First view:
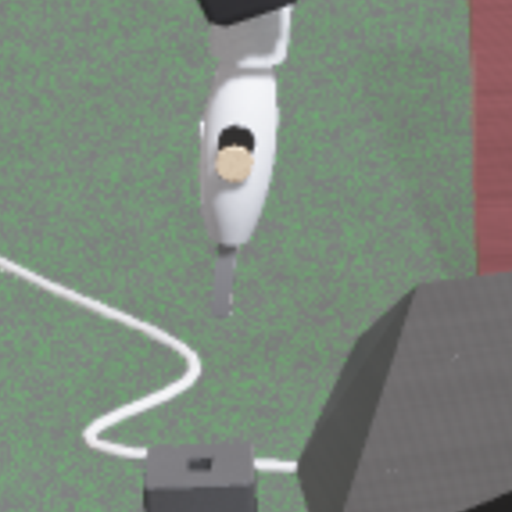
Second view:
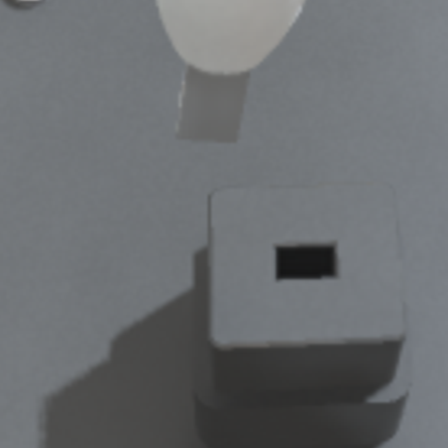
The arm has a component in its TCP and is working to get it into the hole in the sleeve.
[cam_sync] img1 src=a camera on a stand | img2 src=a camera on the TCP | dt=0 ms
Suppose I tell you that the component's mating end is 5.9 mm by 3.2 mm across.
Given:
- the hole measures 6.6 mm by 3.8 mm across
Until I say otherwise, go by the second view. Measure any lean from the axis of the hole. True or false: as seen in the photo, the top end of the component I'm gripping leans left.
False
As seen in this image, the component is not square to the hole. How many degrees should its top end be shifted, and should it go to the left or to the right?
6 degrees, to the left
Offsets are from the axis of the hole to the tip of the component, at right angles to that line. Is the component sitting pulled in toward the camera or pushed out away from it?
Pushed out away from the camera, 4 mm.
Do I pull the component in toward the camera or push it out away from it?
Pull it in toward the camera, 4 mm.
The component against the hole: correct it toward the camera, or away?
toward the camera
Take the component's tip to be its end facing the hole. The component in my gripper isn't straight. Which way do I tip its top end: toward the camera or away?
Toward the camera.
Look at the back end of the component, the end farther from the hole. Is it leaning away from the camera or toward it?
Away
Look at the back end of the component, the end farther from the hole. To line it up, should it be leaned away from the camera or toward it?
Toward it
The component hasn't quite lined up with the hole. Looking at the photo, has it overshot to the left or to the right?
It has overshot to the left.
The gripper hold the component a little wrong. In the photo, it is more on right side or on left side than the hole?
Left side
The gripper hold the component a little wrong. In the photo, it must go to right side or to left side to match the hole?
Right side
